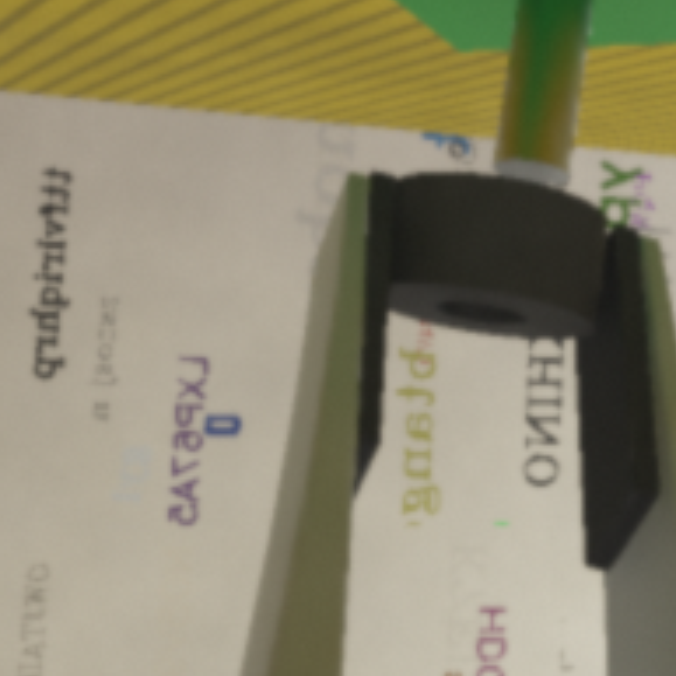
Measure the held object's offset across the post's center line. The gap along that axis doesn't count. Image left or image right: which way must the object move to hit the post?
Image right
